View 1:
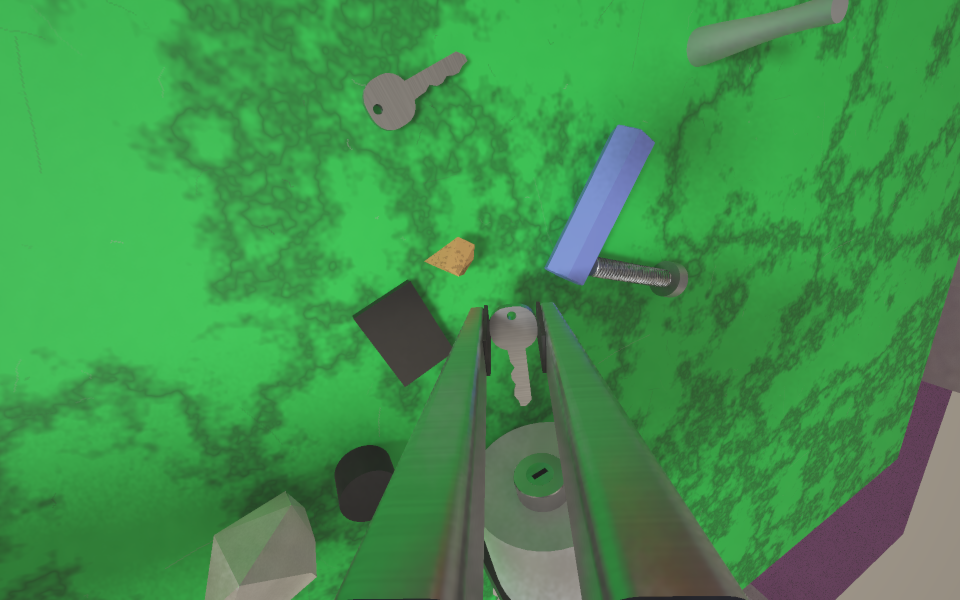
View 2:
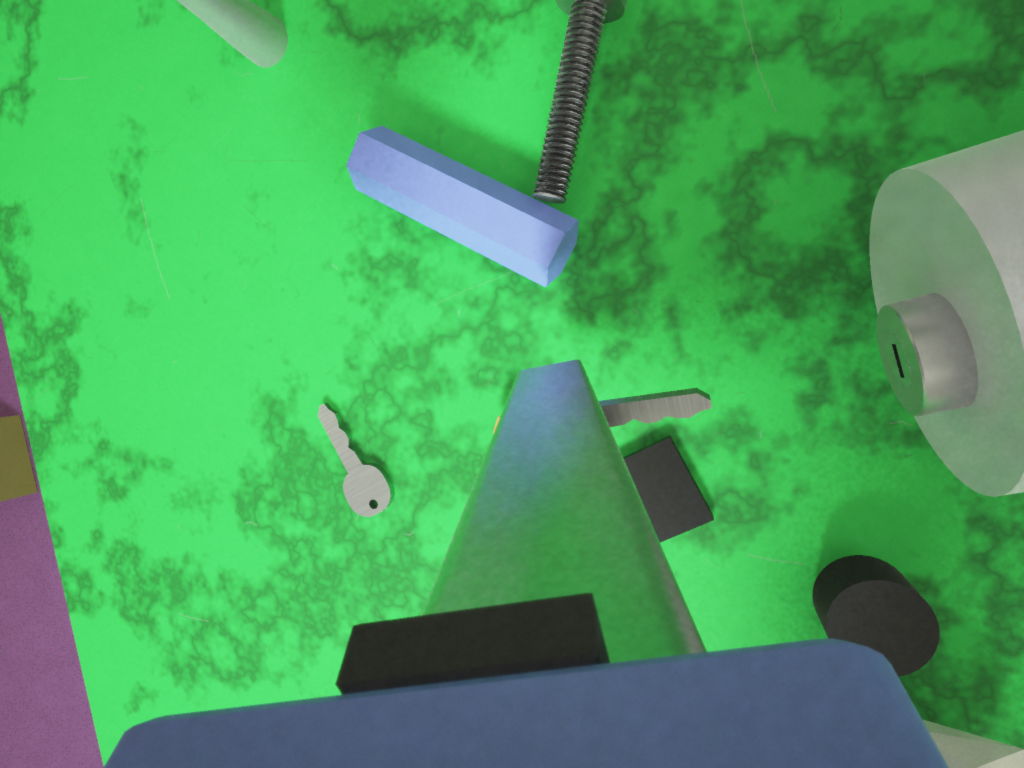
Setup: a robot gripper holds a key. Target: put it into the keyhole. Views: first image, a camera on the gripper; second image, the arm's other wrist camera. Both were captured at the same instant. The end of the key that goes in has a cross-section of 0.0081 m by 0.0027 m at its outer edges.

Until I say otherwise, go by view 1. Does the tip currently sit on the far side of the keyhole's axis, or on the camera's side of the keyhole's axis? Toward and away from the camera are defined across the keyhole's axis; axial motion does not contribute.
far side

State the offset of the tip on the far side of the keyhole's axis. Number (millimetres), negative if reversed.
1.5

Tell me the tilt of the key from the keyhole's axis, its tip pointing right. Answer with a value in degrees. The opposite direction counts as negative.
-5

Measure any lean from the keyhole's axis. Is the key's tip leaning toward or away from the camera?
It's leaning toward the camera.

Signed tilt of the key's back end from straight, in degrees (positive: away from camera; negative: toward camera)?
+4°

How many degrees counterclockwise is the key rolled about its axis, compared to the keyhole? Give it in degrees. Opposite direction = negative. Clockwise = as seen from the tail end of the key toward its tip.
-29

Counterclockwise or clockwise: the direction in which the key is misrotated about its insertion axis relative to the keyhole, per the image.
clockwise

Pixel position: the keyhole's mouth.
(539, 473)

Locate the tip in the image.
(523, 404)

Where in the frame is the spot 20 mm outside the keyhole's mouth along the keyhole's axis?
(532, 444)

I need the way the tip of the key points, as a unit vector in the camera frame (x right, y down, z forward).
[0.15, 0.93, 0.35]

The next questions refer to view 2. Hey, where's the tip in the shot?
(710, 401)

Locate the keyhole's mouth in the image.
(898, 361)

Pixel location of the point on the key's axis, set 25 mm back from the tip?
(616, 413)

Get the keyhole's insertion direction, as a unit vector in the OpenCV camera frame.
[0.92, -0.25, -0.30]

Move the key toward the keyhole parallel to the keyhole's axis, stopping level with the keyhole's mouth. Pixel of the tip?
(895, 358)

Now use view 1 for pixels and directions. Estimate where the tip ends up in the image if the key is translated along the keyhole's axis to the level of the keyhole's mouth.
(539, 471)
